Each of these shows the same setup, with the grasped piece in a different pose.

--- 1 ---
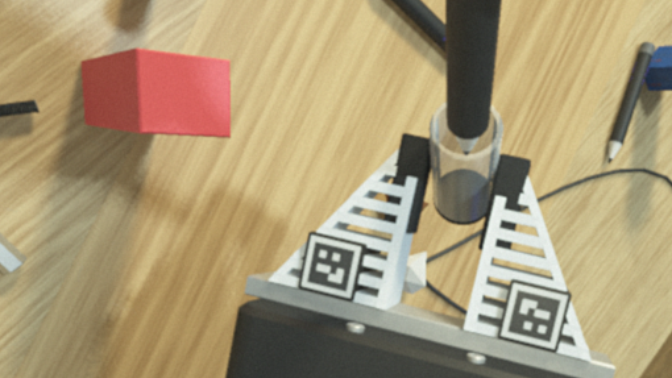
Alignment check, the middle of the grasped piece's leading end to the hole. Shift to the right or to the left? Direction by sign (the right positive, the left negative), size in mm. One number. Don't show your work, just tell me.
-0.4

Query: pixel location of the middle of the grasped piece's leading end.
[466, 154]

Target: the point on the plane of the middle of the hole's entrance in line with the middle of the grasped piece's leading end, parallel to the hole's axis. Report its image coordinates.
[466, 156]

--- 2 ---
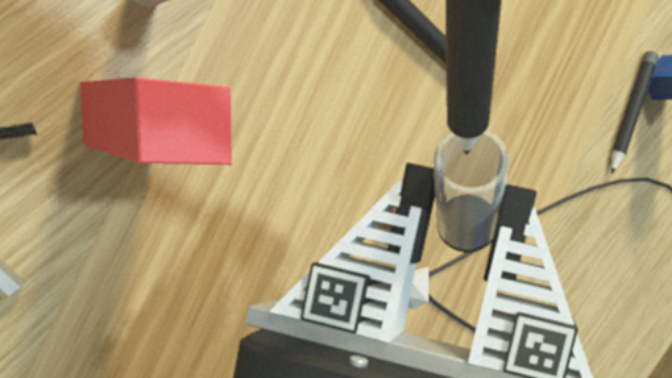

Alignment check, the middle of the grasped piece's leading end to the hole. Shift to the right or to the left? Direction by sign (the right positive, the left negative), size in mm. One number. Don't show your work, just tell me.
1.3

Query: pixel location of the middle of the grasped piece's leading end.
[466, 153]

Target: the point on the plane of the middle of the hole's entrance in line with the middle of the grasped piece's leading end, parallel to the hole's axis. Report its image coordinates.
[466, 155]

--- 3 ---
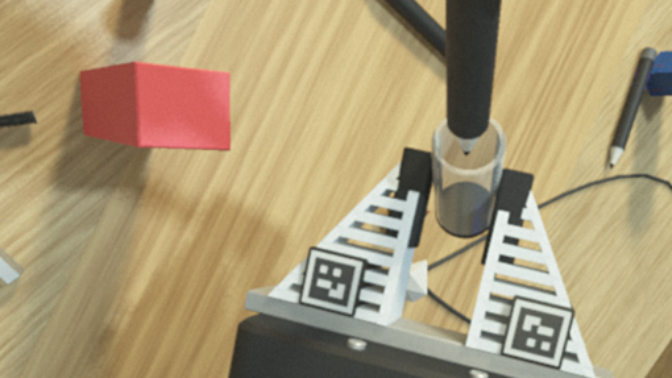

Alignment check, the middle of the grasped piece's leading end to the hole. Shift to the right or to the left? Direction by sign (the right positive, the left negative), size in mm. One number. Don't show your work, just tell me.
0.4

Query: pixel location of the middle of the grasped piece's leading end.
[466, 154]

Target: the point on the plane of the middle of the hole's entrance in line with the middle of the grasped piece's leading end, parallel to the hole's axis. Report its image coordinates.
[466, 155]

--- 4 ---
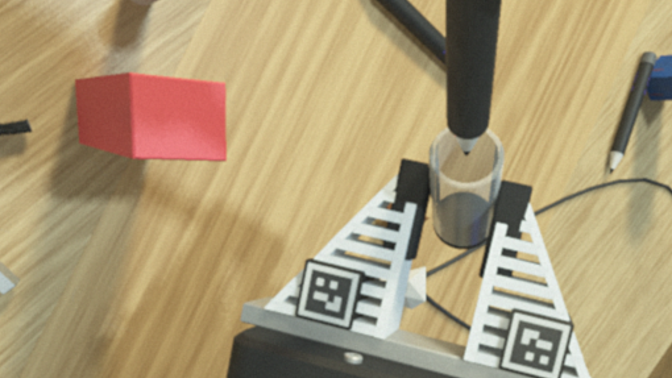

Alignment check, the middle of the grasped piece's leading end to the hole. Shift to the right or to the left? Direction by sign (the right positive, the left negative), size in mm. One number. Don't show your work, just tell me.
0.0

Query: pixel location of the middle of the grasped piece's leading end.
[466, 154]

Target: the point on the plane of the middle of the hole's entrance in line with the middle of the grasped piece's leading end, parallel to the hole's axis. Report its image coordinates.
[466, 154]

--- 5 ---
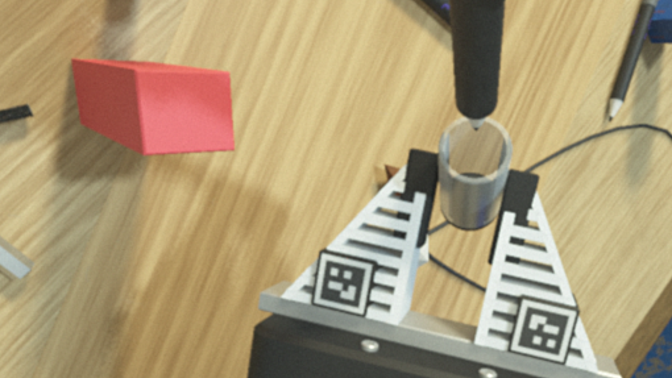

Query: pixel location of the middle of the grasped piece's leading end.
[476, 129]

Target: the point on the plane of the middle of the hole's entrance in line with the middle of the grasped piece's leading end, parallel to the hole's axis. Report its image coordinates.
[475, 132]

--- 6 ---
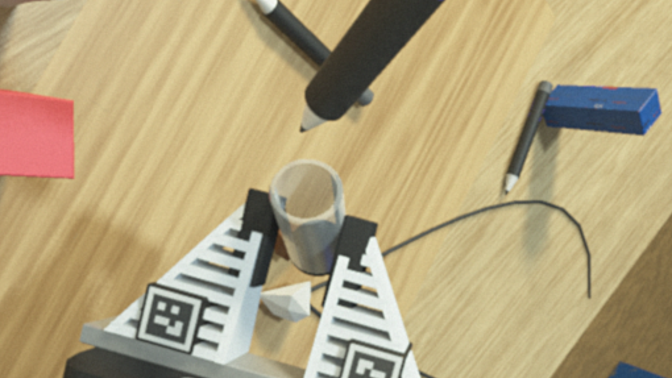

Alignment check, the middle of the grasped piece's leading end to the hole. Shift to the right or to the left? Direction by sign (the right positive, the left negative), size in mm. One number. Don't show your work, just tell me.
-1.9

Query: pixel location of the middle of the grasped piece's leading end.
[301, 131]

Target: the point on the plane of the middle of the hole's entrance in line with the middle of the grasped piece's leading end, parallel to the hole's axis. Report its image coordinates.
[308, 168]

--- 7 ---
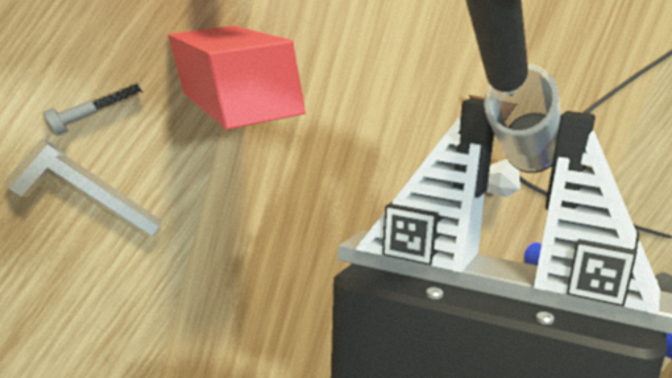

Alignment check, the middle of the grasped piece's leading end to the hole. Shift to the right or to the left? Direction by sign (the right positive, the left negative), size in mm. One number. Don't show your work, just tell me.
2.0

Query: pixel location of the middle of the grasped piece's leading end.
[511, 94]

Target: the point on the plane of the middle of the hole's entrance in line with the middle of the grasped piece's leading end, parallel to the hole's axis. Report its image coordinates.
[512, 97]

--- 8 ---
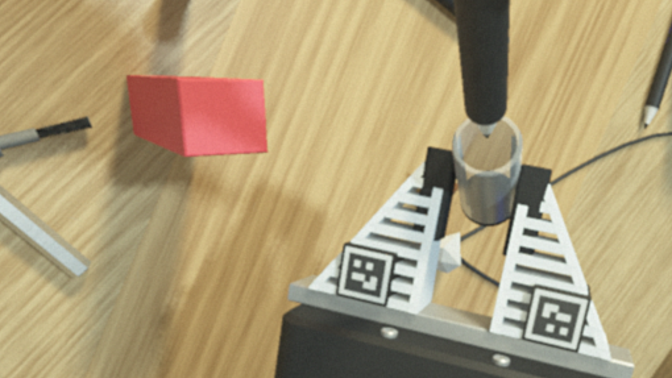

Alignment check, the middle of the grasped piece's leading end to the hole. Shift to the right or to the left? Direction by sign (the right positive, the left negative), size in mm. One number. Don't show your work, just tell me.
0.0

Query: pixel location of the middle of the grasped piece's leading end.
[486, 136]

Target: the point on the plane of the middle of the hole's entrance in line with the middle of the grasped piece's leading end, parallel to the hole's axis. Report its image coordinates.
[487, 154]
